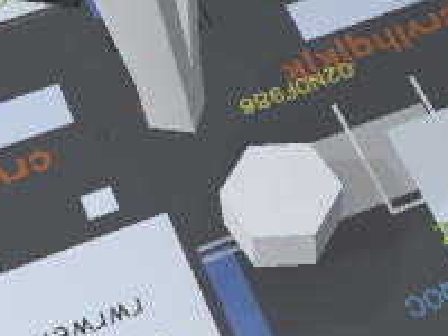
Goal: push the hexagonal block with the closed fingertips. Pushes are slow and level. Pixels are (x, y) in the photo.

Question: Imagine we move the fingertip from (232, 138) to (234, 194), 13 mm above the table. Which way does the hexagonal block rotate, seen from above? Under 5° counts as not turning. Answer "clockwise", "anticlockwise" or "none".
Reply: anticlockwise
